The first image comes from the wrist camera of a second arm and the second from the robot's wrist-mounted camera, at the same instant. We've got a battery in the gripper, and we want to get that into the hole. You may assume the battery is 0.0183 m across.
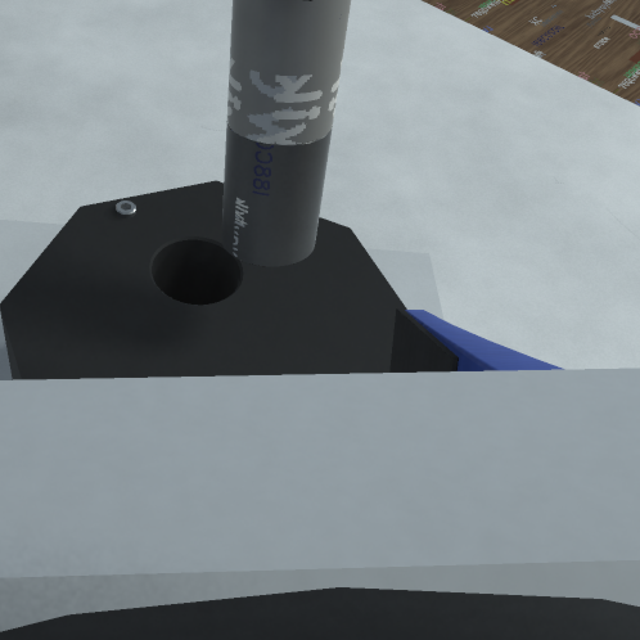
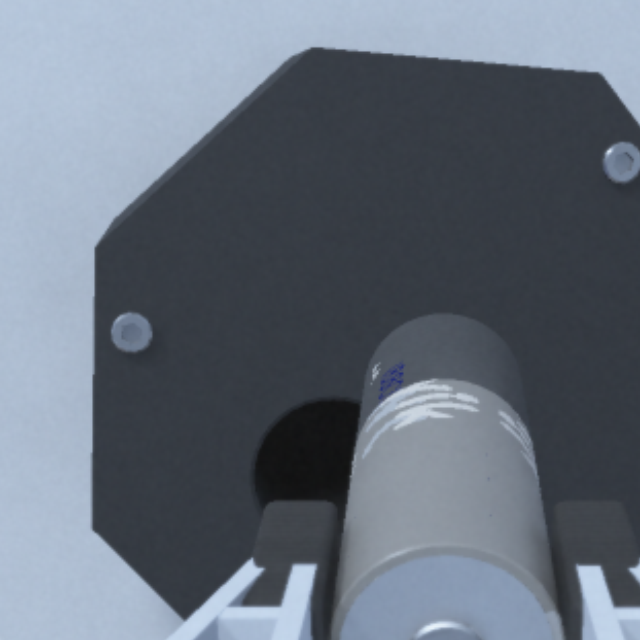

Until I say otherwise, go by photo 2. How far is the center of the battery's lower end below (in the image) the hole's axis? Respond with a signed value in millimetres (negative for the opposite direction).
-16.3
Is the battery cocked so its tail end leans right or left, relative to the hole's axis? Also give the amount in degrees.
Left, 9°
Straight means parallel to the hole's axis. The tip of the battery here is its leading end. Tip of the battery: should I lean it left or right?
Left.
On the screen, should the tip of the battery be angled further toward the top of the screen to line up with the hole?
No
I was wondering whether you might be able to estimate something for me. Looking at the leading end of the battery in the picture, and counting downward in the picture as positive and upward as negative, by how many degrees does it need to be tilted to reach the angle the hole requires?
+7°
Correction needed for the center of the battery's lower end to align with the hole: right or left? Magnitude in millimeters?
Left, 10.9 mm
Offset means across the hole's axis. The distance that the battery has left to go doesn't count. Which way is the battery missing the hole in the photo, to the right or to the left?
It's missing it to the right.
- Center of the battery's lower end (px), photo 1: (267, 241)
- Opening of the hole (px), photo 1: (196, 269)
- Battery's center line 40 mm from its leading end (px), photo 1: (288, 29)
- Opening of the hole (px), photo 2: (332, 477)
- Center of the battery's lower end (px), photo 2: (443, 390)
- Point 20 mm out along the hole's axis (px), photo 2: (346, 516)
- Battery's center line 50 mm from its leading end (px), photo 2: (445, 571)
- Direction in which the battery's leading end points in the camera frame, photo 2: [0.01, -0.43, 0.90]
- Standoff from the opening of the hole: 25.3 mm
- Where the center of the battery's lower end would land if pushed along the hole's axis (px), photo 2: (413, 355)
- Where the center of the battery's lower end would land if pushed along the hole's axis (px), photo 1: (248, 323)
